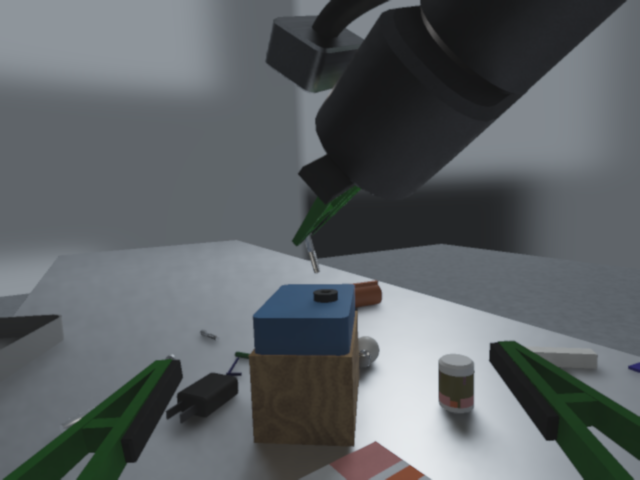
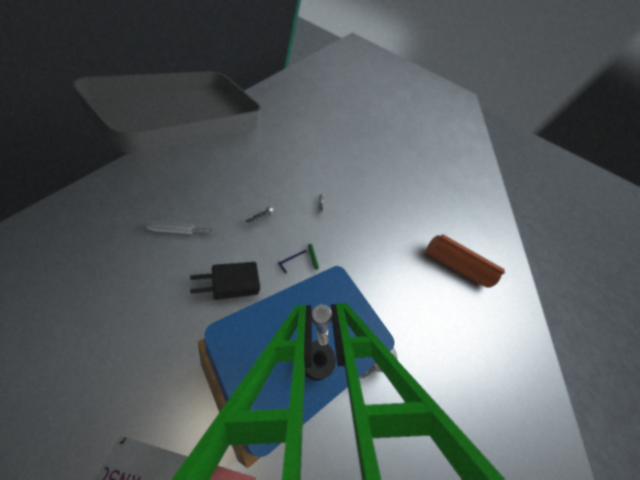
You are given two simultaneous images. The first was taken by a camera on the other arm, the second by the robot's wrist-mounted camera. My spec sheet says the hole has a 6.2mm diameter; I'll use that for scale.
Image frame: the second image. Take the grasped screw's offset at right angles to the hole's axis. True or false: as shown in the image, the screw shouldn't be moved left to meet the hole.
True

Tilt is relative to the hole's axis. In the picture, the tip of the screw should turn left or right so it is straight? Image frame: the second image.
left

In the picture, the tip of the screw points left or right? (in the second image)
right

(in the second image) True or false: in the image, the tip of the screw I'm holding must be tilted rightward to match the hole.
False

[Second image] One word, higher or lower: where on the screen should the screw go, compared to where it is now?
lower

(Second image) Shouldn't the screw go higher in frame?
No
